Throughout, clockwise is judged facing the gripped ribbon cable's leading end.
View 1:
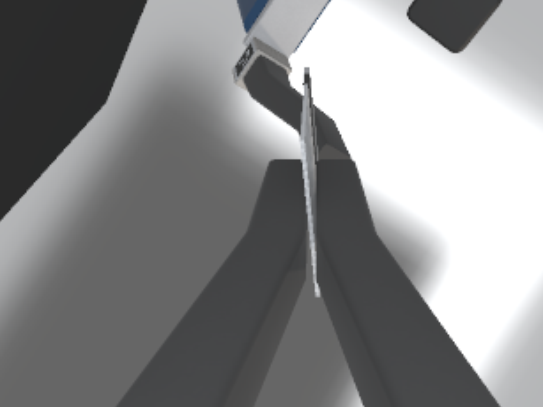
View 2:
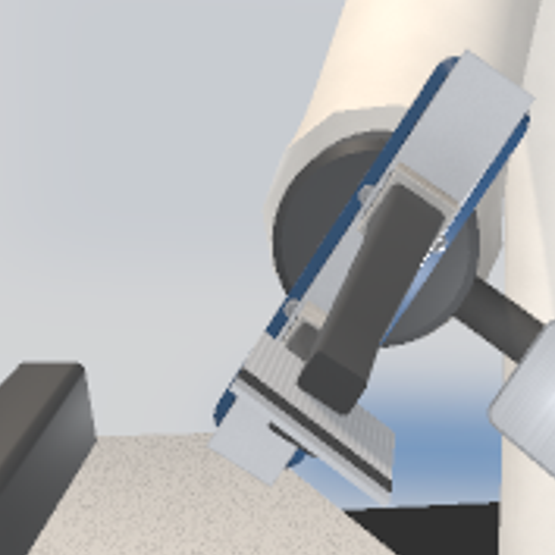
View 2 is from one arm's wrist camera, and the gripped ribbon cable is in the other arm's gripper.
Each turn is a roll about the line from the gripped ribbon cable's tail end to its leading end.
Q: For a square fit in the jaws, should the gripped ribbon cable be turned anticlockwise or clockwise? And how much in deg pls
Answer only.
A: 5 degrees anticlockwise

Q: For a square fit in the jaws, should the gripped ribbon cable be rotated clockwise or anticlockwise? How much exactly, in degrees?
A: 5 degrees anticlockwise
